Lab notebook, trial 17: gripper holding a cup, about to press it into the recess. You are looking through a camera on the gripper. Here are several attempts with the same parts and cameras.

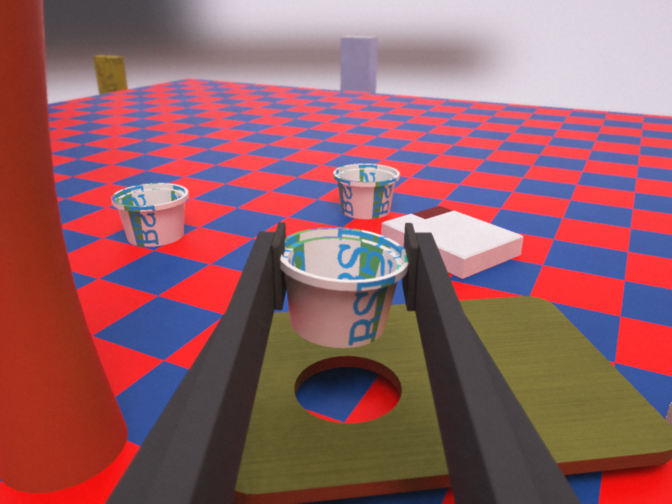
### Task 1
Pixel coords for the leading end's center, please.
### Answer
(337, 321)

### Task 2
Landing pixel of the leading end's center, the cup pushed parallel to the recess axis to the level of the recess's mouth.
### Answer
(337, 368)

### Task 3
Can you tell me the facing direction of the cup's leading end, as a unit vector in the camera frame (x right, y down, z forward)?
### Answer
[-0.06, 0.91, 0.41]

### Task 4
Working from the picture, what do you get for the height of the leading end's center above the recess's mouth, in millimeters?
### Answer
14 mm

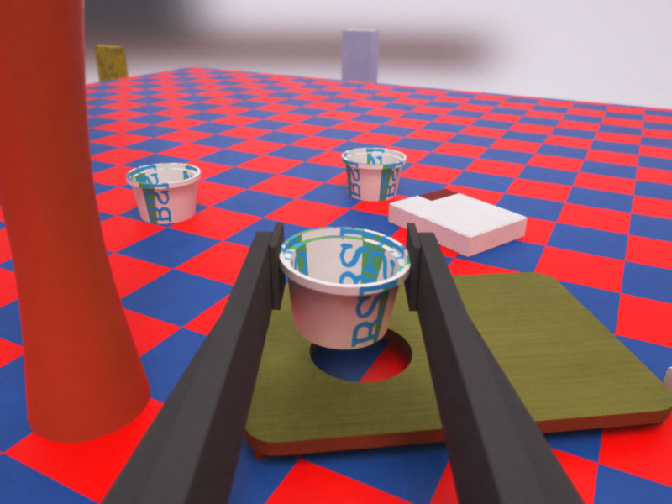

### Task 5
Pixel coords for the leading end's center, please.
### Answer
(340, 321)

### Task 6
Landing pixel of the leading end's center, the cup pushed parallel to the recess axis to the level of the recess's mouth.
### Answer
(339, 352)

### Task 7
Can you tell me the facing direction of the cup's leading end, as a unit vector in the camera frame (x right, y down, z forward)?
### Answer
[-0.05, 0.89, 0.45]

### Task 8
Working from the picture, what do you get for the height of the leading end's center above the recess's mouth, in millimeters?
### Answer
9 mm

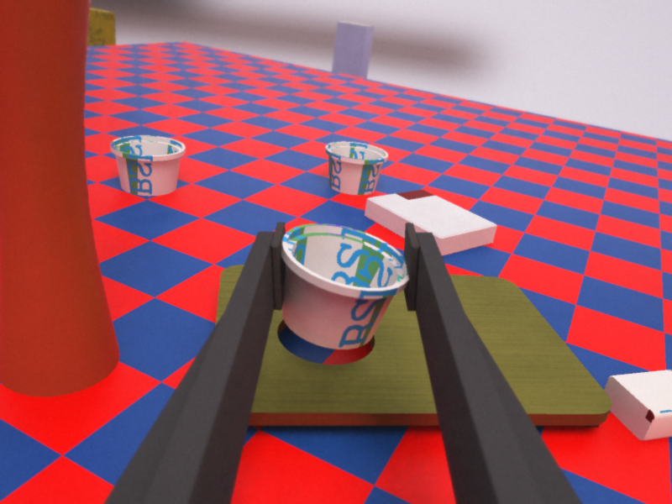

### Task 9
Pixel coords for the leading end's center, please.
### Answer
(328, 319)

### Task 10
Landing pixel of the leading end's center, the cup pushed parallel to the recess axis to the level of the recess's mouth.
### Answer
(323, 352)

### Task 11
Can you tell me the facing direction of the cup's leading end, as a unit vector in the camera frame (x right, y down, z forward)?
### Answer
[-0.24, 0.86, 0.44]

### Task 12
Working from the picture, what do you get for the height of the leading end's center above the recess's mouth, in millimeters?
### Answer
10 mm

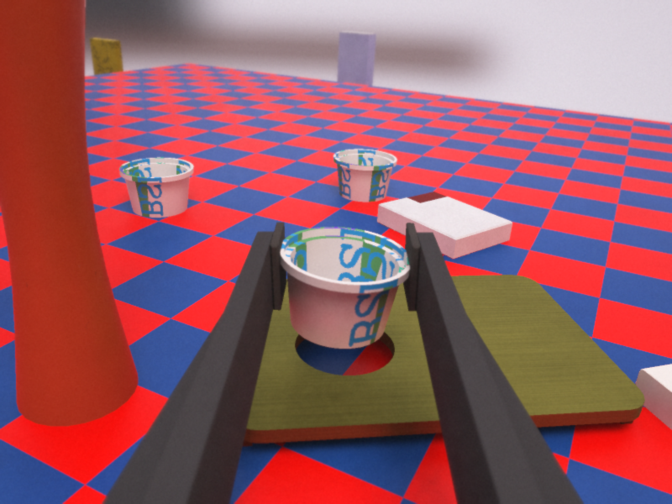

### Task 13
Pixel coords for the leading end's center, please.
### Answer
(337, 321)

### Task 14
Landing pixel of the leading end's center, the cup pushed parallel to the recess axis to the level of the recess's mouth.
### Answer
(335, 357)

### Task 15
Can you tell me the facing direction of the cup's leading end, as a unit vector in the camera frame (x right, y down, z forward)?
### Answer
[-0.10, 0.90, 0.42]

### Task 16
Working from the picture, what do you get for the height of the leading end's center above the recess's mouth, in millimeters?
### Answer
10 mm

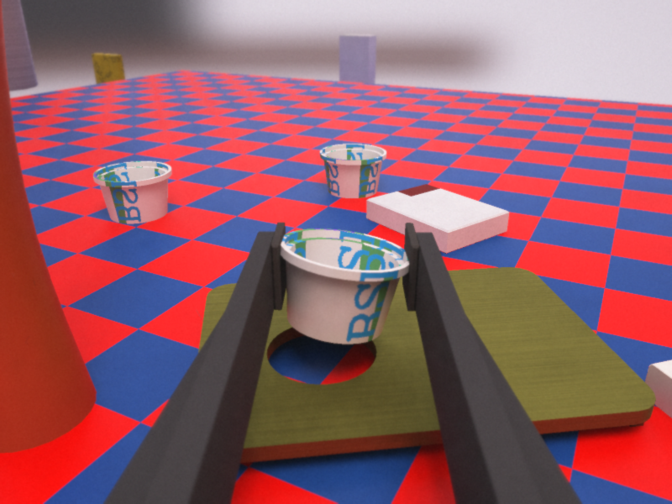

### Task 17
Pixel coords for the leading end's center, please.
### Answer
(334, 321)

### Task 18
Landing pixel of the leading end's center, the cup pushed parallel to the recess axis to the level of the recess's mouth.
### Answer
(335, 340)

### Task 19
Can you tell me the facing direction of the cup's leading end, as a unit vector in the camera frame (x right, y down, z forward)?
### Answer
[-0.14, 0.94, 0.30]

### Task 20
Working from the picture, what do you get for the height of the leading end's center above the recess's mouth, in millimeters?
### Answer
5 mm

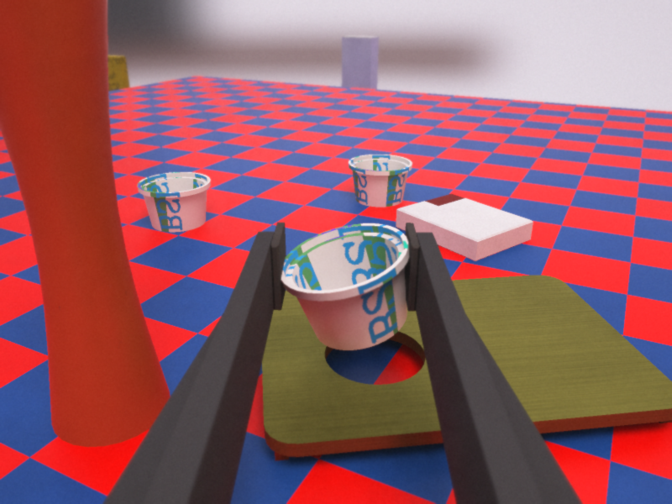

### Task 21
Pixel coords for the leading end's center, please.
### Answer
(360, 319)

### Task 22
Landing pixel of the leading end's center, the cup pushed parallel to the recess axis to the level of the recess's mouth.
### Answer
(359, 360)

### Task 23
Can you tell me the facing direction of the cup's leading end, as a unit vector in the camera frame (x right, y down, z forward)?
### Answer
[0.24, 0.85, 0.46]

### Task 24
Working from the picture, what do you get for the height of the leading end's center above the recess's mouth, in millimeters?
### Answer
12 mm

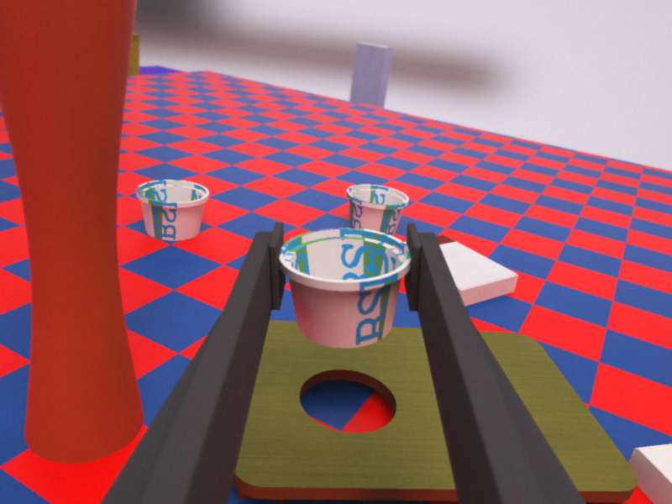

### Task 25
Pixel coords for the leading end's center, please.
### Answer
(344, 321)

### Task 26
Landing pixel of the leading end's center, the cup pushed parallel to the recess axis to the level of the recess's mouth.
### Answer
(332, 403)

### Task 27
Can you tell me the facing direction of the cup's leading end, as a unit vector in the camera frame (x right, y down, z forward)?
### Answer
[0.00, 0.91, 0.41]

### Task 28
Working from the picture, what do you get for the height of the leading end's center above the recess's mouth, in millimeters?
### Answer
25 mm
